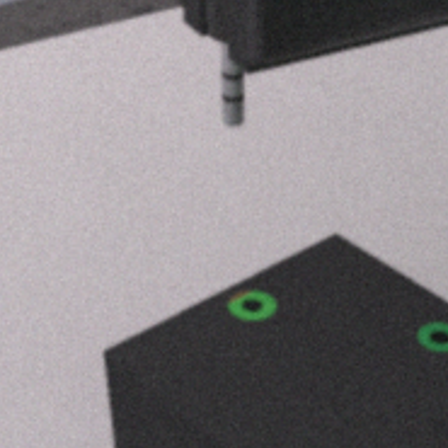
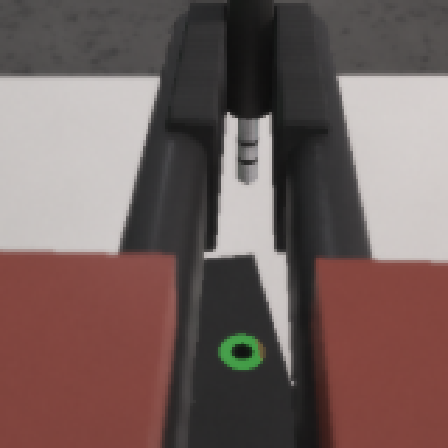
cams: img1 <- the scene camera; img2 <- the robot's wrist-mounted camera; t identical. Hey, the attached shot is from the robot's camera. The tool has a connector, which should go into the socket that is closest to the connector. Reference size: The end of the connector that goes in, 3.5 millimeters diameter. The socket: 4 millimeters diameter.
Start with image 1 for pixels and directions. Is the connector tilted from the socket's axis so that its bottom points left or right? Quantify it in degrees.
0 degrees
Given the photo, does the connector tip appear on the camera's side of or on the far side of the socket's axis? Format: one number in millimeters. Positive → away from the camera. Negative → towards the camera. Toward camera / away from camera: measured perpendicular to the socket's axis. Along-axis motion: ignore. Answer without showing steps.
-1.7
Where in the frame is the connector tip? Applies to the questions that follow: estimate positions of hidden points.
[233, 123]
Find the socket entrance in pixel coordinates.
[252, 305]
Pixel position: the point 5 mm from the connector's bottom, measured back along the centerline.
[233, 92]
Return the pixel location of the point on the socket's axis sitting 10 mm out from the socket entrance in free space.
[252, 258]
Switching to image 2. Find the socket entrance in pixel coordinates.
[242, 351]
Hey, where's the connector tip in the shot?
[246, 180]
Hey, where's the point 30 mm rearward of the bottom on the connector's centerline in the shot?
[250, 18]
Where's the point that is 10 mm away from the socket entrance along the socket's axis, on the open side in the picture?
[243, 310]
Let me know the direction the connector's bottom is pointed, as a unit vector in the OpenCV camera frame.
[-0.01, 0.90, 0.43]
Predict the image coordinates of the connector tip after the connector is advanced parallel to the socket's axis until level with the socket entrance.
[243, 337]
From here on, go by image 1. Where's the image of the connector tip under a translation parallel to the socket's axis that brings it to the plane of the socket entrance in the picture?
[234, 310]
